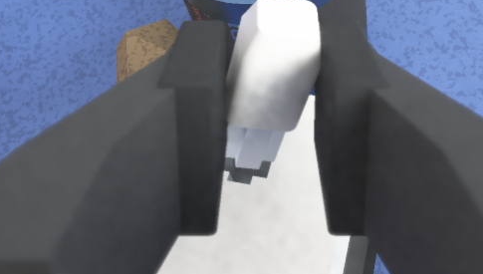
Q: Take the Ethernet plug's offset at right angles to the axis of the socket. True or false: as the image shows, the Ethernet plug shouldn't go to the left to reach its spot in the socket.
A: False

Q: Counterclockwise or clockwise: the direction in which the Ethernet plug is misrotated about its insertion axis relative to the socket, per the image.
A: counterclockwise

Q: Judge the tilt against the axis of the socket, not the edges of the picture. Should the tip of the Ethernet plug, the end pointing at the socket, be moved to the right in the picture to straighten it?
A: Yes

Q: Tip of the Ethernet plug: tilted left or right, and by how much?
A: Left by 20.5°

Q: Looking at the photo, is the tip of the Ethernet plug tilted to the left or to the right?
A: To the left.

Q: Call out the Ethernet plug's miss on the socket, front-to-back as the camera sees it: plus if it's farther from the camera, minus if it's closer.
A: -3 mm
